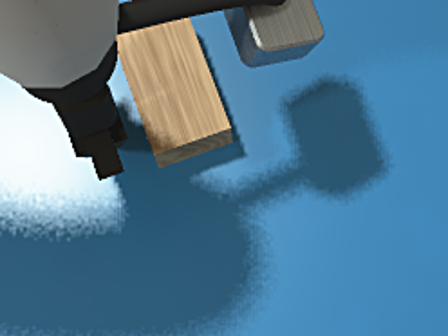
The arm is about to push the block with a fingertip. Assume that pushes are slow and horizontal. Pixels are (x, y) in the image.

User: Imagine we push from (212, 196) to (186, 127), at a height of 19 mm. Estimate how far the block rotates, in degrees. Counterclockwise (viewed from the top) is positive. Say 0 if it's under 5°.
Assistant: 0
